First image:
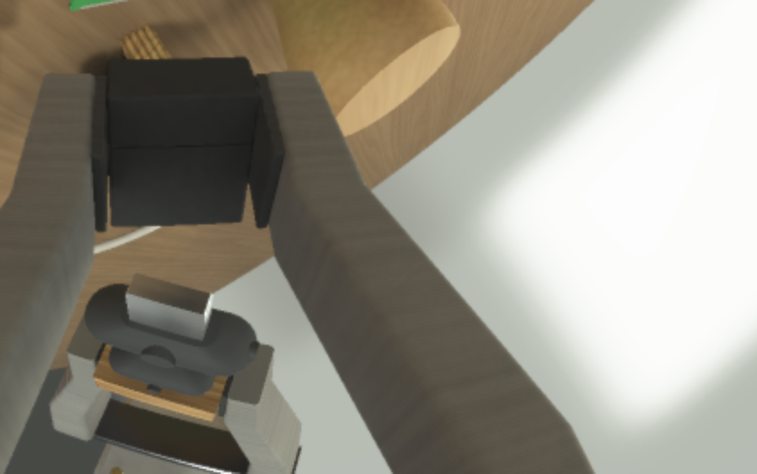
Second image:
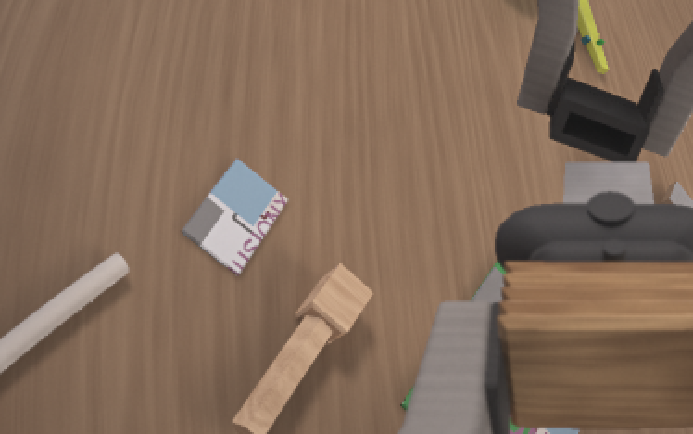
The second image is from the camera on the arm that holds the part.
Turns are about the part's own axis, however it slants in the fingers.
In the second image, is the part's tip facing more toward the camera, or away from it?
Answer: Away

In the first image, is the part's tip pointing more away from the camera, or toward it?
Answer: Toward
